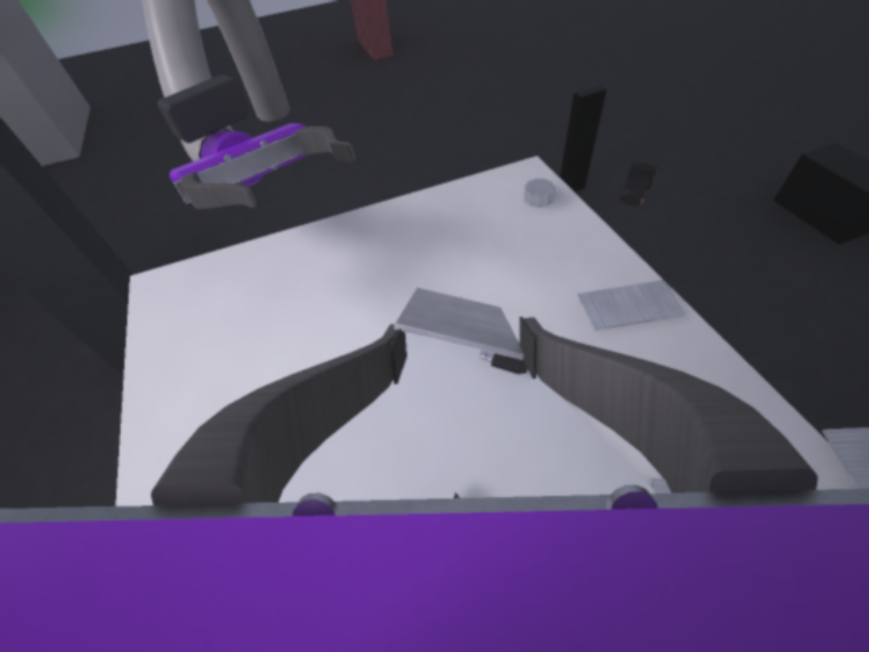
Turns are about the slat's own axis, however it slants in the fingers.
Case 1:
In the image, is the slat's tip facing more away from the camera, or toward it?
away

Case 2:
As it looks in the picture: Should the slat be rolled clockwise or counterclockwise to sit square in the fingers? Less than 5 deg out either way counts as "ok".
counterclockwise

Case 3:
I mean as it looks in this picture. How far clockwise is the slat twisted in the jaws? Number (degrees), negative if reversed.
16
